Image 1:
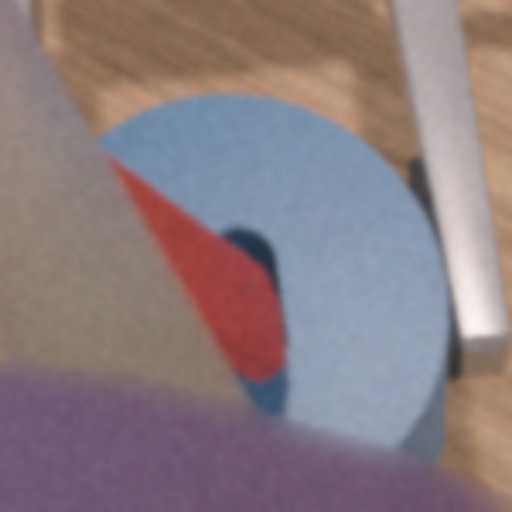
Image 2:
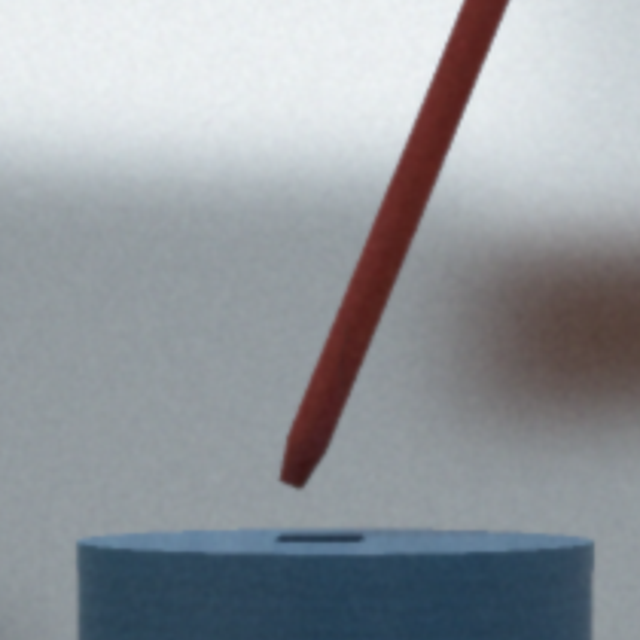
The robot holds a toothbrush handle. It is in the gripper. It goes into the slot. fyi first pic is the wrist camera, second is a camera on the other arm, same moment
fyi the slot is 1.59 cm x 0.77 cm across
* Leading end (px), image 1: (274, 334)
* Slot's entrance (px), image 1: (245, 300)
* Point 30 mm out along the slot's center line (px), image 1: (219, 199)
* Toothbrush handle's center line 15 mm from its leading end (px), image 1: (203, 285)
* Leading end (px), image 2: (291, 482)
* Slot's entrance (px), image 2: (320, 538)
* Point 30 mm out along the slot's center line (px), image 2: (320, 192)
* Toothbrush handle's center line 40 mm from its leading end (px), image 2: (461, 62)
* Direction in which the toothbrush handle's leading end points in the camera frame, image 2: [-0.38, 0.92, 0.11]
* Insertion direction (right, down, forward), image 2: [0.00, 1.00, 0.05]
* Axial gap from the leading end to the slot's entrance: 4.8 mm
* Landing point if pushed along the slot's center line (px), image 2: (291, 535)
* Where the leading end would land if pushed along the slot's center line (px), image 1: (277, 348)
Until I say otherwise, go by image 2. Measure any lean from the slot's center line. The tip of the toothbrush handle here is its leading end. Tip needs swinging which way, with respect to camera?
Toward the camera.
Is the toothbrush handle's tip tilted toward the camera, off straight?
No.
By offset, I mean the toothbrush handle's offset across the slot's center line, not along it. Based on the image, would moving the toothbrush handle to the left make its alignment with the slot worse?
Yes
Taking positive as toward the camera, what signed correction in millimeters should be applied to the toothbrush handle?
+5.2 mm
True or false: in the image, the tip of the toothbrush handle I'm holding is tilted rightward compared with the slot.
False
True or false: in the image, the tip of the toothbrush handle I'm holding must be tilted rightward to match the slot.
True
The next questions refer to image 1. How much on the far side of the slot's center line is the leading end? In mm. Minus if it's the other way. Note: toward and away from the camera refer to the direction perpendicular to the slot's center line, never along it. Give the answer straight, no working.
-5.4
